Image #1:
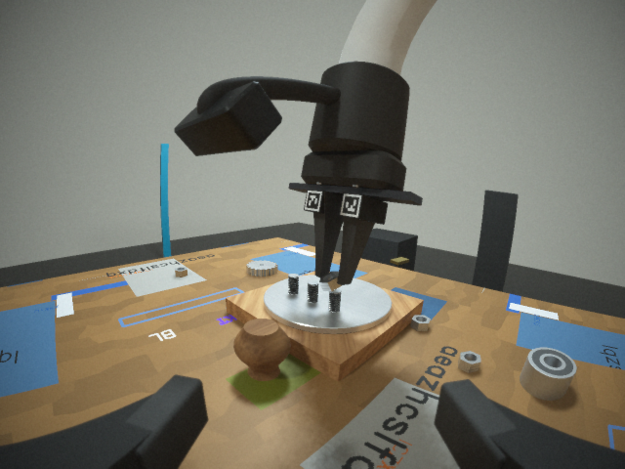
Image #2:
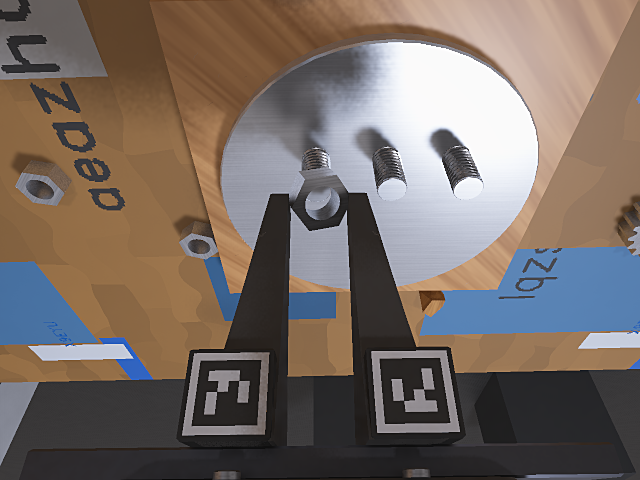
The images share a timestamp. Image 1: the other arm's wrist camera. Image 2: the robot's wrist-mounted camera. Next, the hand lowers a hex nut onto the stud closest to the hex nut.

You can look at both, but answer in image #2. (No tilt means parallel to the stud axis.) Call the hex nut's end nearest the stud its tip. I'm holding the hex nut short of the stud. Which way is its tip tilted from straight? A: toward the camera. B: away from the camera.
B
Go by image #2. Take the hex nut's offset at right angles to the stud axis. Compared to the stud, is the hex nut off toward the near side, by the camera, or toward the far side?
Toward the near side, 3.2 mm.
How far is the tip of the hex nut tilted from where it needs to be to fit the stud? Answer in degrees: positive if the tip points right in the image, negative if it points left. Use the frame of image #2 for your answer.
-15°
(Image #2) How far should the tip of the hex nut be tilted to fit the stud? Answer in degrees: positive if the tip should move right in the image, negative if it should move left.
+15°
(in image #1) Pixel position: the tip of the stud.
(335, 290)
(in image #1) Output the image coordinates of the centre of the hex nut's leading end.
(333, 285)
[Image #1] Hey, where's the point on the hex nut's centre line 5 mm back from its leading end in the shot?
(331, 280)
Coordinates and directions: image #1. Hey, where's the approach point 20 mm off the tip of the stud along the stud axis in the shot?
(336, 266)
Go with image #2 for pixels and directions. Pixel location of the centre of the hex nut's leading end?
(314, 194)
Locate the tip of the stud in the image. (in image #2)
(316, 191)
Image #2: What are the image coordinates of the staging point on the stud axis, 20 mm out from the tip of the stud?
(316, 236)
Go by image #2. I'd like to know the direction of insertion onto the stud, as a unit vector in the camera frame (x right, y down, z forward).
[-0.01, -0.73, 0.68]
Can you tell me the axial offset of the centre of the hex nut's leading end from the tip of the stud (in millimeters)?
5.1 mm
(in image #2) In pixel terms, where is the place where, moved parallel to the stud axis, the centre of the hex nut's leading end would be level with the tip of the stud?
(314, 183)
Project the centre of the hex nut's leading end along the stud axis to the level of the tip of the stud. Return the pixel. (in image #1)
(333, 291)
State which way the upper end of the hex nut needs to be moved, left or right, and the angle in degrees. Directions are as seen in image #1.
Right, 25 degrees
